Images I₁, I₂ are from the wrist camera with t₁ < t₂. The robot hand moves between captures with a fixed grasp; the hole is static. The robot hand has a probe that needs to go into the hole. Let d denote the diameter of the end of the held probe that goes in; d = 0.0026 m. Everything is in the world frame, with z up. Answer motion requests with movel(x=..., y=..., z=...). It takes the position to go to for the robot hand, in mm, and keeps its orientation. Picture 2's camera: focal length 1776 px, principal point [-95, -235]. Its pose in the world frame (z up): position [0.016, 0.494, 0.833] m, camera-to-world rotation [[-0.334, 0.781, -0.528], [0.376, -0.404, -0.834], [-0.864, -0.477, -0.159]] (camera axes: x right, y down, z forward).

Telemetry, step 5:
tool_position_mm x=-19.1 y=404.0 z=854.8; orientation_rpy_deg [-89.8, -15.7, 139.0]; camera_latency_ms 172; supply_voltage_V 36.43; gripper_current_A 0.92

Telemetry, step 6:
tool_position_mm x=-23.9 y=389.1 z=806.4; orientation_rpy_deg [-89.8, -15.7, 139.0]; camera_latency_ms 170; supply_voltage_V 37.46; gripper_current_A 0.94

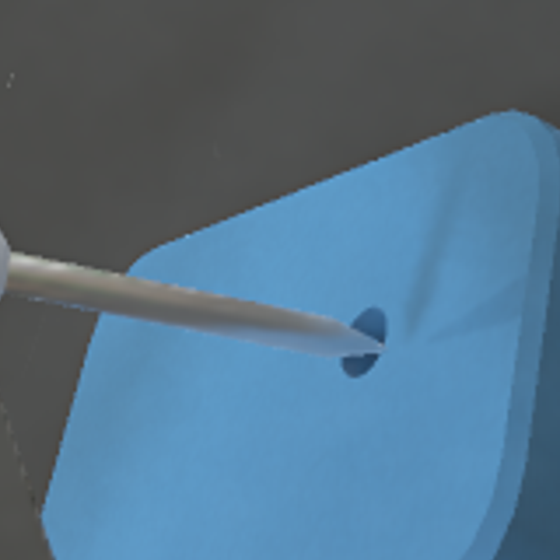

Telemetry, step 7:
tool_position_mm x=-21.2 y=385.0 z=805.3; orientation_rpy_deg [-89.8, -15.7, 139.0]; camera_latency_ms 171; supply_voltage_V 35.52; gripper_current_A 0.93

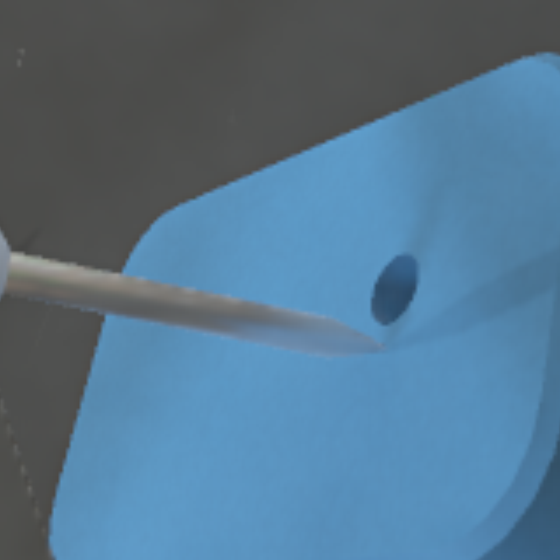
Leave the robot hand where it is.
movel(x=-21.2, y=385.0, z=805.3)

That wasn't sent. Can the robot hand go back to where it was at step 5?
movel(x=-19.1, y=404.0, z=854.8)
